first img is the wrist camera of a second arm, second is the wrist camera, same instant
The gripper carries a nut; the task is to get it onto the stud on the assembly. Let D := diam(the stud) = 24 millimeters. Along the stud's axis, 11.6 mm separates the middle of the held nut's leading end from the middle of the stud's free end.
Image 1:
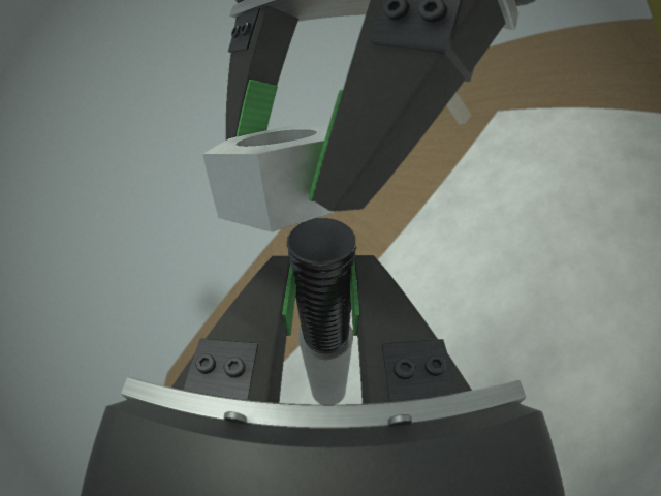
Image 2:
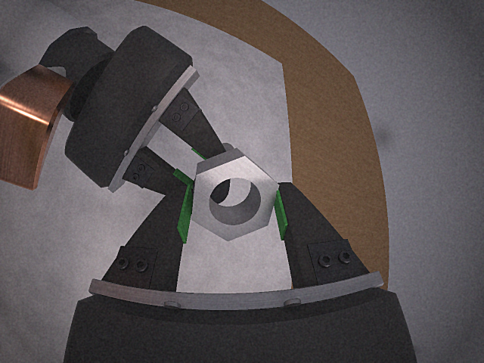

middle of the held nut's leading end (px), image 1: (284, 198)
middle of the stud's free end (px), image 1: (321, 237)
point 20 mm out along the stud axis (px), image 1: (319, 184)
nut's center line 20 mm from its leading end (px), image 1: (276, 137)
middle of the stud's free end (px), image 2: (210, 188)
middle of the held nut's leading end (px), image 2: (229, 186)
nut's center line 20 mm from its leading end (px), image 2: (235, 202)
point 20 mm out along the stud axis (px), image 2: (205, 200)
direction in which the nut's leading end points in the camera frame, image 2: [-0.19, -0.34, 0.92]
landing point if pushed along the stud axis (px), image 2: (230, 181)
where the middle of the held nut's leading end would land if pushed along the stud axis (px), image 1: (288, 226)
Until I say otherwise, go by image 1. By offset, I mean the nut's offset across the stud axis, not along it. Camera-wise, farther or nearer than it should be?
Farther
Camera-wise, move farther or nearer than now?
Nearer
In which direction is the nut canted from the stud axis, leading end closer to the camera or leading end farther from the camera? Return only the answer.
closer
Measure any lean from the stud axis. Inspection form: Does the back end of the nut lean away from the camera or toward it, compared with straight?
The back end leans 10° away from the camera.
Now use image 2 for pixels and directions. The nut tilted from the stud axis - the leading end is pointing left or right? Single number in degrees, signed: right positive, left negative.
-10
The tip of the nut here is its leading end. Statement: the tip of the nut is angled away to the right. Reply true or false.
false
